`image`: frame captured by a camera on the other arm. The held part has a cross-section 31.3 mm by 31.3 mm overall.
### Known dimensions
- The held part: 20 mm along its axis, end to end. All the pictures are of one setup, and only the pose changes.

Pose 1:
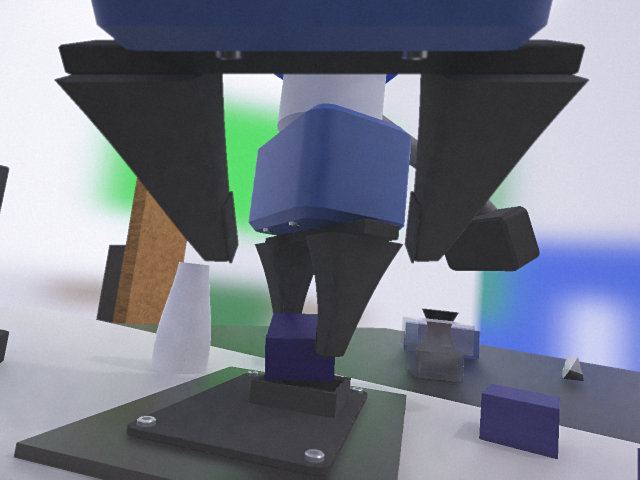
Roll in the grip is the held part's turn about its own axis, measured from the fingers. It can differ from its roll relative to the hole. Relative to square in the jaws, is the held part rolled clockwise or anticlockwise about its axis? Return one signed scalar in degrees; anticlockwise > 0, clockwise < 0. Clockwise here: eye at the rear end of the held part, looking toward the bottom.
-27
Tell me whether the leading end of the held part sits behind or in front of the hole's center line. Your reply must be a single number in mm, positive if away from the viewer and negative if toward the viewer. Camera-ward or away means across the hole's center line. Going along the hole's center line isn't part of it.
3.5
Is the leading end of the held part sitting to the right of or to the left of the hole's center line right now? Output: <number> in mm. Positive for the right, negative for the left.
-2.6
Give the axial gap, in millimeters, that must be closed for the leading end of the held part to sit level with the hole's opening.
5.7 mm

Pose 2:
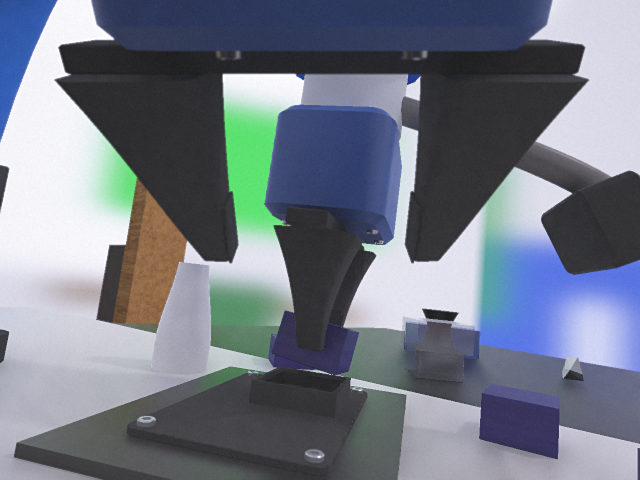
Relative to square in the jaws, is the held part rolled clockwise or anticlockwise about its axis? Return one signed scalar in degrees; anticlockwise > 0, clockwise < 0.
-3
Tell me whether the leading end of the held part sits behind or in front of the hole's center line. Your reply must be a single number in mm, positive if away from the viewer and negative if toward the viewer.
0.2
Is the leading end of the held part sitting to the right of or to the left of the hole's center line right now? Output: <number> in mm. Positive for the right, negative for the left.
2.5
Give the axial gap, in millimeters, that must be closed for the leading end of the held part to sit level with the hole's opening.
7.5 mm

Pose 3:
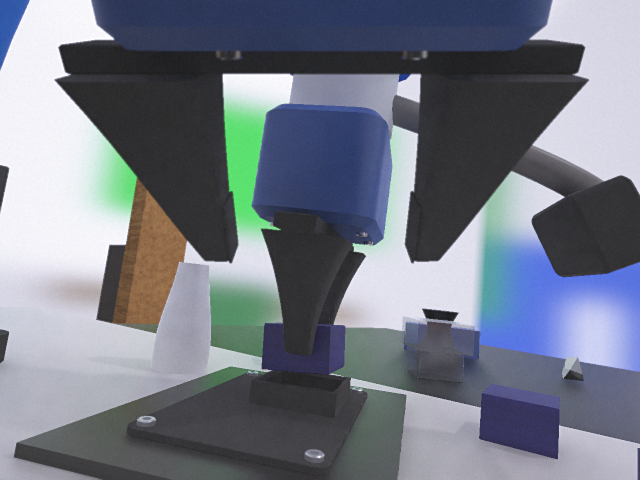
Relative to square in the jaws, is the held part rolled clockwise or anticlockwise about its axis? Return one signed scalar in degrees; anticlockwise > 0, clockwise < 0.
-4
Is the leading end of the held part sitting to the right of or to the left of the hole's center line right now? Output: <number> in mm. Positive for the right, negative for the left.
-0.5
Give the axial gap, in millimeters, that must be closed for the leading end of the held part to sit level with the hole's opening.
5.3 mm

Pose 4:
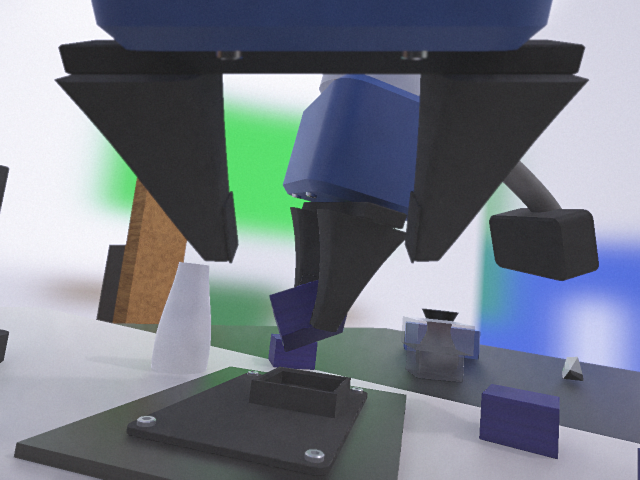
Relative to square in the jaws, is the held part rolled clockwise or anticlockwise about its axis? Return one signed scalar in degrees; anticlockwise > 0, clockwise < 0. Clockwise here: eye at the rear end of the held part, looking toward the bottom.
-3
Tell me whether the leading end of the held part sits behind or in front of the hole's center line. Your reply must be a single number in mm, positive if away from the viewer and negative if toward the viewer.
-2.2
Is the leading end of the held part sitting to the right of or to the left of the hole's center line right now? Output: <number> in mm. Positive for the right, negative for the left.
2.5
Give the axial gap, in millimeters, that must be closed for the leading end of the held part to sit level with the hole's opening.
21.4 mm

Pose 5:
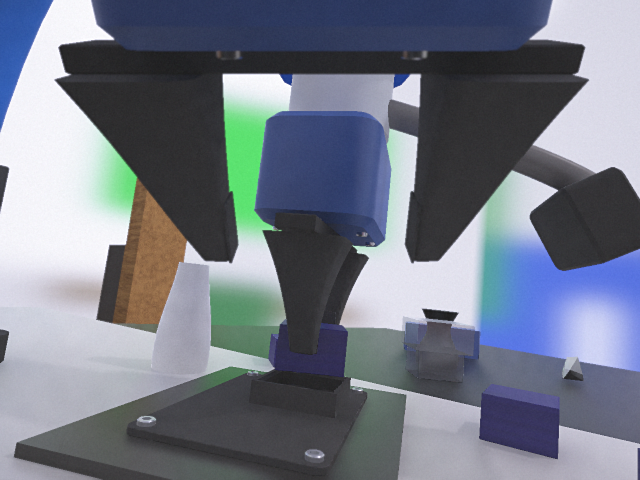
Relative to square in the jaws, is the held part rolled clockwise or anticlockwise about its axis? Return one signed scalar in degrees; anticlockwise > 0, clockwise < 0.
14
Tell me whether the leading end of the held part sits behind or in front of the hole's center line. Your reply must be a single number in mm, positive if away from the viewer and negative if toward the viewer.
2.3
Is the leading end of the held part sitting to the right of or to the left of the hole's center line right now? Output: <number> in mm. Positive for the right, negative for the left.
1.6
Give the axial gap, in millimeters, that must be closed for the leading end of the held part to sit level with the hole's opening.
5.1 mm

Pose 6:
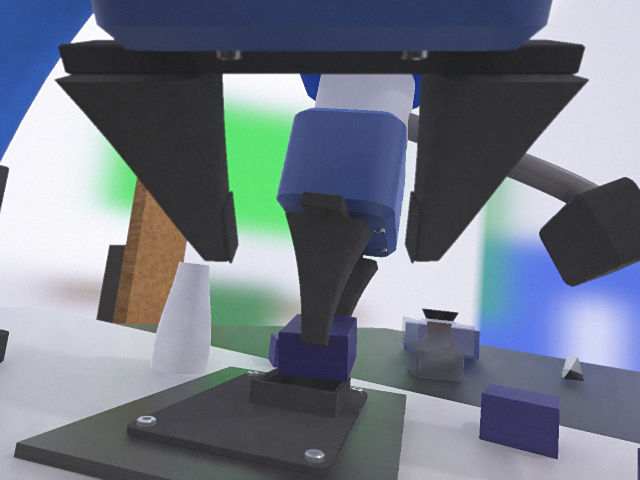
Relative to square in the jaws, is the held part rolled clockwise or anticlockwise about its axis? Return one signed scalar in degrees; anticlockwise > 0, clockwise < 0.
-1
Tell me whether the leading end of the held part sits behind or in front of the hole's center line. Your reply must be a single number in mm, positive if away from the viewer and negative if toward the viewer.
-0.4
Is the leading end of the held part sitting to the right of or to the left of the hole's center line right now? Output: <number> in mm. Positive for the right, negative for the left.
6.6
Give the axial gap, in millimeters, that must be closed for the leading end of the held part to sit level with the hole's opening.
6.9 mm

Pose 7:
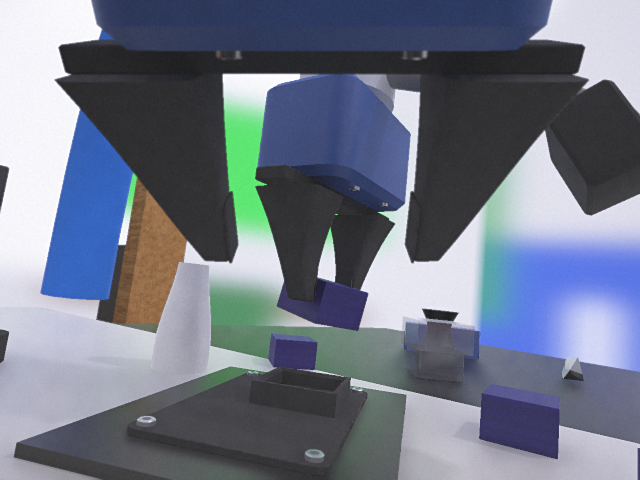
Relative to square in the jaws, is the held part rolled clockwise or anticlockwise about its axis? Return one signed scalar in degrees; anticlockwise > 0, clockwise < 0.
-16
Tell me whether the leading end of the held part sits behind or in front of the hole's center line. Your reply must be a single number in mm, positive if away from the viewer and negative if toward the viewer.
13.1
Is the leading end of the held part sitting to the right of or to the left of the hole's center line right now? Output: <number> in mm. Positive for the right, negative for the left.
2.8
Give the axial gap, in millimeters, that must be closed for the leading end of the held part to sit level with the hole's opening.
27.8 mm

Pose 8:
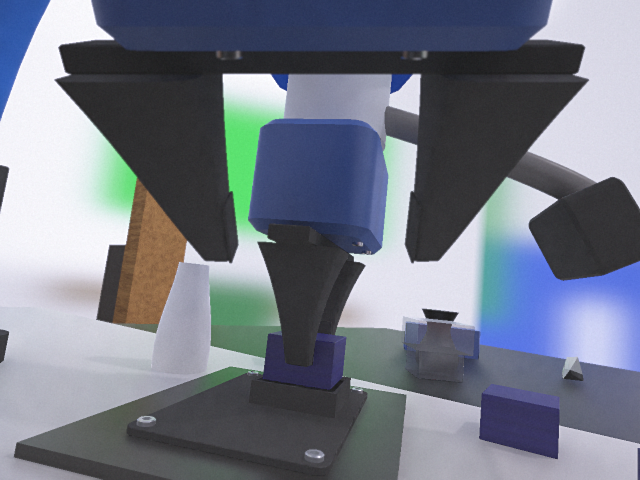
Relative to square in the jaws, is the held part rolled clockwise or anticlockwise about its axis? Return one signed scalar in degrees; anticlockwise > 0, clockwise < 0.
0
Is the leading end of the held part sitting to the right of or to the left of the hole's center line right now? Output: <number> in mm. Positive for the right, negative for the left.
0.0
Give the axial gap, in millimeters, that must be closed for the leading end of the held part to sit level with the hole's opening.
0.2 mm
